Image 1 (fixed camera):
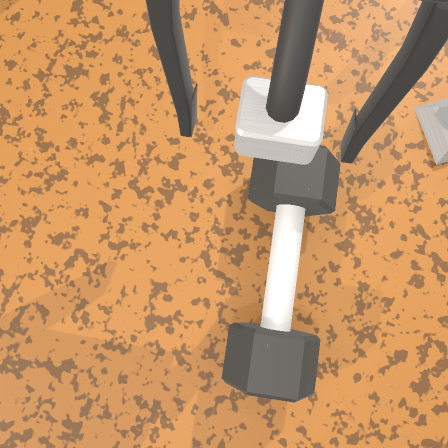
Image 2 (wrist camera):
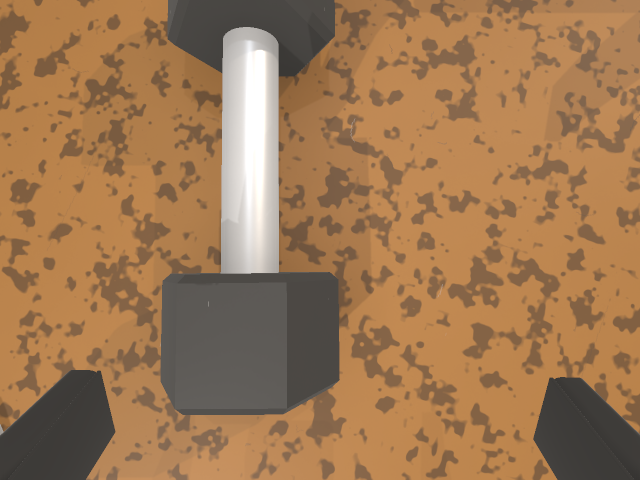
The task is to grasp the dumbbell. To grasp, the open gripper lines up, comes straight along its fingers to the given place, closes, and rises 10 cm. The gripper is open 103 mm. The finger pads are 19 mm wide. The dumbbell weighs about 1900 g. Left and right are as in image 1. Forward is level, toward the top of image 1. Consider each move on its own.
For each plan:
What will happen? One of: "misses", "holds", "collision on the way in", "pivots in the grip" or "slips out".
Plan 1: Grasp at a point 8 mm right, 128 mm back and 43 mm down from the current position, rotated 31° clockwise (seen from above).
slips out
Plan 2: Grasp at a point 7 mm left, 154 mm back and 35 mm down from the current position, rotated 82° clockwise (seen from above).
slips out
